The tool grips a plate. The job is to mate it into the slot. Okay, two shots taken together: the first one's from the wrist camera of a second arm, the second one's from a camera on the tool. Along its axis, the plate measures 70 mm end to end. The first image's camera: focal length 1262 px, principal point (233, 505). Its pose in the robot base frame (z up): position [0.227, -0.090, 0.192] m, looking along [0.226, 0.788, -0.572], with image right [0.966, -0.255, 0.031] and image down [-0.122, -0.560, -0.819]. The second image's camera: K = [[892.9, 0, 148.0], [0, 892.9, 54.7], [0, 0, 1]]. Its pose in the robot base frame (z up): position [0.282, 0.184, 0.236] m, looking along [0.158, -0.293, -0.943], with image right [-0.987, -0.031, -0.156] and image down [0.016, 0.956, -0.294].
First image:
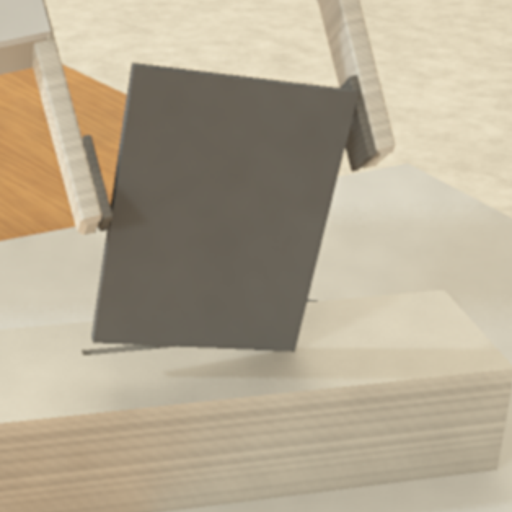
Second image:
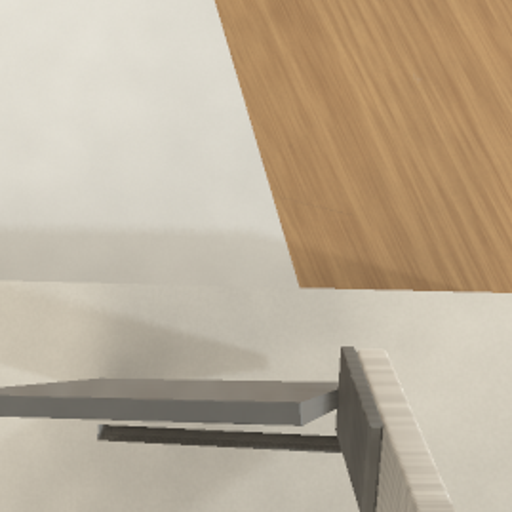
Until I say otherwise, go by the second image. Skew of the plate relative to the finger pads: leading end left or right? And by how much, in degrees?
Right, 18°

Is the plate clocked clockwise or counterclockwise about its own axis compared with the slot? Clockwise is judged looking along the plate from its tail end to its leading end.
Counterclockwise

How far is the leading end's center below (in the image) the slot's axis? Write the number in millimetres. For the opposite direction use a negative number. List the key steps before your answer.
Leading end at (223, 387), slot at (226, 439)
Gap along the axis ≈ 4.7 mm
Pushed straight in, it lands at (225, 386)
Its miss has a component of 52.8 px toward the top of the picture
Scale that way ≈ 5.05 px/mm
Offset = 52.8 / 5.05 = 10.5 mm
=> -10.5

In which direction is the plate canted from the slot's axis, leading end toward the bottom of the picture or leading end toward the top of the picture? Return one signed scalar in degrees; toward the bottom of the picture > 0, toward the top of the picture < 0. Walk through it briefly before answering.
Leading end at (223, 387)
50 mm back along its center line: (147, 400)
If it were straight, that would be at (198, 405)
The difference has a component of 3.9 px toward the top of the picture
At about 6.79 px/mm, that's 3.9 / 6.79 = 0.6 mm
Its tail end leans asin(0.6 / 50) = 1° that way, so its leading end points toward the bottom of the picture
=> 1

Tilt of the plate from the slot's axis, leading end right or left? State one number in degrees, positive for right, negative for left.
10
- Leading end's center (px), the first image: (195, 345)
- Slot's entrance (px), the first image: (184, 343)
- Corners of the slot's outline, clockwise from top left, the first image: (81, 350), (281, 331), (285, 336), (83, 355)
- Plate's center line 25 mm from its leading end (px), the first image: (212, 256)
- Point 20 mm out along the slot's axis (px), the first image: (185, 274)
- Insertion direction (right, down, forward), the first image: [-0.03, 0.82, 0.57]
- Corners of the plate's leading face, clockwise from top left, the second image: (100, 378), (357, 382), (358, 397), (100, 392)
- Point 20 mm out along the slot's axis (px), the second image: (218, 450)
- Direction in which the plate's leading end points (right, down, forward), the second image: [0.32, 0.29, 0.90]
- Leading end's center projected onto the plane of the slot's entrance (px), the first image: (195, 361)

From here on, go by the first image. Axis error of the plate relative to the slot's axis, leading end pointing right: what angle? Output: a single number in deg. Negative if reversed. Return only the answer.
-9

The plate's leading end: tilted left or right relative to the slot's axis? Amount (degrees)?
Left, 9°
